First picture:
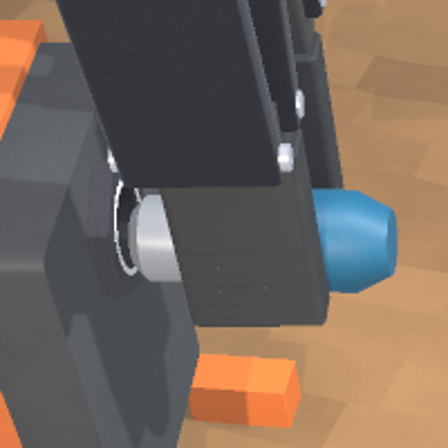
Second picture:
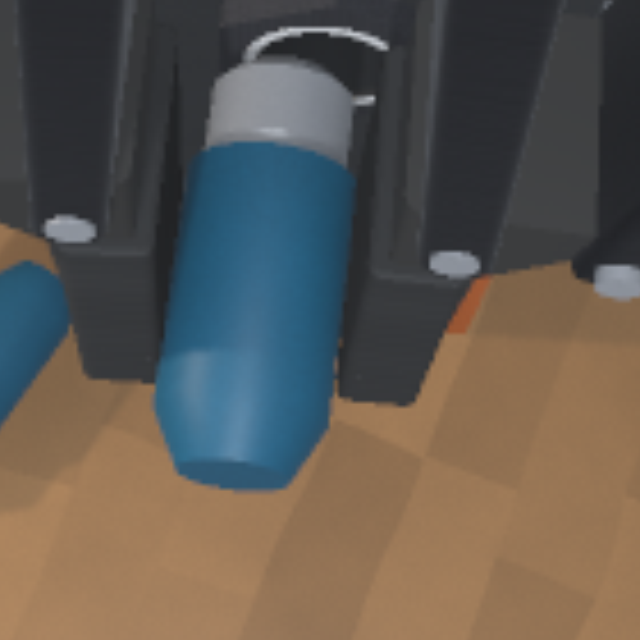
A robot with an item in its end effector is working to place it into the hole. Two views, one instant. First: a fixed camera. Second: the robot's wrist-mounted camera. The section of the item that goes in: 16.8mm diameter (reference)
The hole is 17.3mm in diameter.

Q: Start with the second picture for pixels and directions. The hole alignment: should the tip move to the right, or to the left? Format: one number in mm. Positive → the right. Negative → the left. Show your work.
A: Tip at (286, 80), hole at (326, 67)
Gap along the axis ≈ 2.8 mm
Pushed straight in, it lands at (288, 61)
Its miss has a component of 38.8 px to the left
Scale that way ≈ 8.32 px/mm
Offset = 38.8 / 8.32 = 4.7 mm
So: 4.7

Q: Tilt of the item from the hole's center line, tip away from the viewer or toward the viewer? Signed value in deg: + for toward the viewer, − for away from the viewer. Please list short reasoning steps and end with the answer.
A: Tip at (286, 80)
50 mm back along its center line: (234, 463)
If it were straight, that would be at (245, 465)
The difference has a component of 0.2 px toward the viewer
At about 2.32 px/mm, that's 0.2 / 2.32 = 0.1 mm
Its tail end leans asin(0.1 / 50) = 0° that way
So: 0

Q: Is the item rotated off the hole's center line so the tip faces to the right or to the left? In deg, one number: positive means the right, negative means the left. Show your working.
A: Tip at (286, 80)
50 mm back along its center line: (234, 463)
If it were straight, that would be at (245, 465)
The difference has a component of 11.1 px to the left
At about 8.91 px/mm, that's 11.1 / 8.91 = 1.2 mm
Its tail end leans asin(1.2 / 50) = 1° that way, so its tip points to the right
So: 1
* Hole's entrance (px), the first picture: (129, 225)
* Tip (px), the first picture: (137, 237)
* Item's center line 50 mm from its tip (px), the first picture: (385, 242)
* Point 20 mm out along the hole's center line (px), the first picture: (227, 225)
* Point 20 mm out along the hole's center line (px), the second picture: (312, 210)
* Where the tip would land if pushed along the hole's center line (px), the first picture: (123, 237)

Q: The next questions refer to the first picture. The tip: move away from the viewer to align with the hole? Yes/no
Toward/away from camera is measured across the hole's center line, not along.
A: Yes

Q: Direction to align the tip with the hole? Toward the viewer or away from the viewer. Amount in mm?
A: Away, 4.0 mm
